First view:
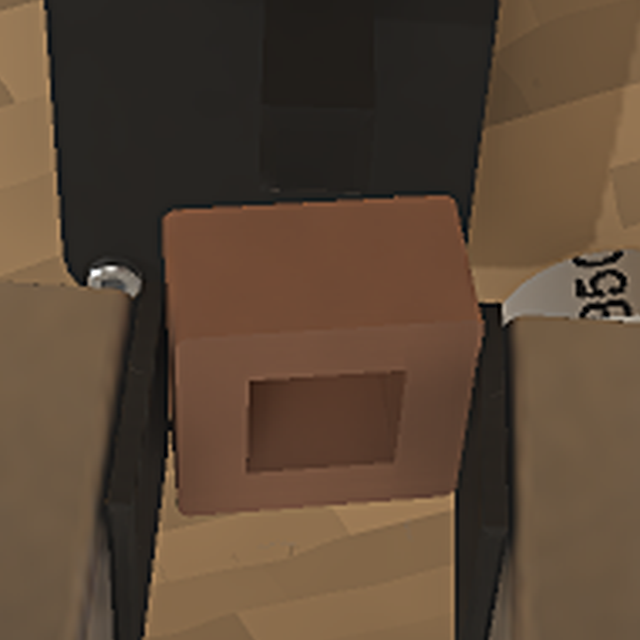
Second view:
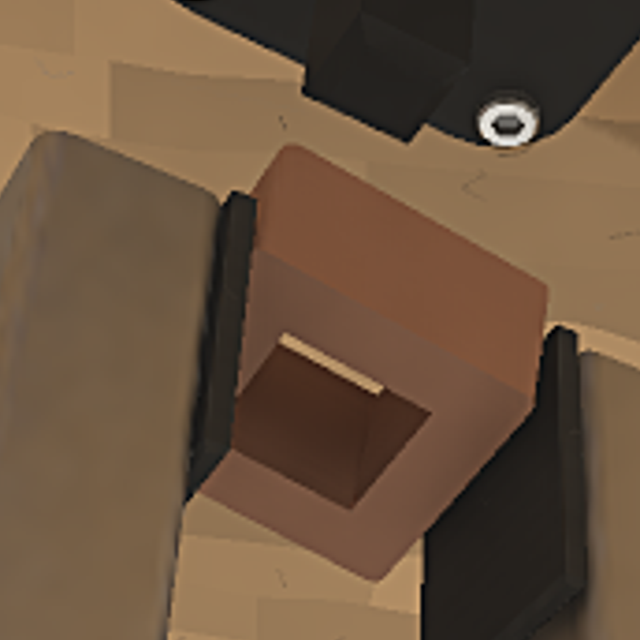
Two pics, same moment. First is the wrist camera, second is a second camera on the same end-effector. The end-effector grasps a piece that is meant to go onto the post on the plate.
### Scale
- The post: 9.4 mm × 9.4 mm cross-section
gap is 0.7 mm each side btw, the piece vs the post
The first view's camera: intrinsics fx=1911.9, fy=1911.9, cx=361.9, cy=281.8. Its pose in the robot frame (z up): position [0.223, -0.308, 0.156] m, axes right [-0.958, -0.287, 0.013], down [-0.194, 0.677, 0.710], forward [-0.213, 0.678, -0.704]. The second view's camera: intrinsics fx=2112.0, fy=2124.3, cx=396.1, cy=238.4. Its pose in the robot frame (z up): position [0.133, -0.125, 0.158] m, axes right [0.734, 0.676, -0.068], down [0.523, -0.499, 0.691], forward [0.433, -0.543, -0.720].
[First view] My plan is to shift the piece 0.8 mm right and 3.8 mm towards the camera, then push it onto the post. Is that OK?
Not yet. That move goes the wrong way. Tilt the piece's tail end 7° left and 4° towards the camera, pivoting on its leading end. Move the piece 0.8 mm right and 3.8 mm away from the camera. Then guide it straight on.
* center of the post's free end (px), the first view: x=315, y=161
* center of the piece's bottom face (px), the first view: x=305, y=295
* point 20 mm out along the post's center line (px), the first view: x=314, y=337
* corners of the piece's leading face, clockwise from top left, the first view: x=162, y=207, x=456, y=191, x=429, y=372, x=166, y=390
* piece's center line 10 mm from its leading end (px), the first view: x=321, y=401
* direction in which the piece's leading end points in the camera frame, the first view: [-0.14, -0.75, 0.64]
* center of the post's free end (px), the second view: x=383, y=91
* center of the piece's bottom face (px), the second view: x=348, y=310
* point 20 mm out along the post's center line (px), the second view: x=362, y=281
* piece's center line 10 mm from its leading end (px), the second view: x=323, y=405
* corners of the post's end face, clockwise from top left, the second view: x=366, y=43, x=443, y=81, x=400, y=137, x=324, y=102
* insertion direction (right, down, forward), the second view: [0.07, -0.69, 0.72]
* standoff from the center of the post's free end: 19.3 mm
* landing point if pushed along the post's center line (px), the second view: x=370, y=128
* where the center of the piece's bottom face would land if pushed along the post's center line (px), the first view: x=306, y=127
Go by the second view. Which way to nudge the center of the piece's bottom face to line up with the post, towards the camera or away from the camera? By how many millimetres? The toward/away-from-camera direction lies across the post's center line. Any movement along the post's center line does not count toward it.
3.8 mm towards
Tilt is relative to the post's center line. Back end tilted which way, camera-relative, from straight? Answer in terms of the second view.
Toward the camera.
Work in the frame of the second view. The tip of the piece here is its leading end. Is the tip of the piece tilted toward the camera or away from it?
away
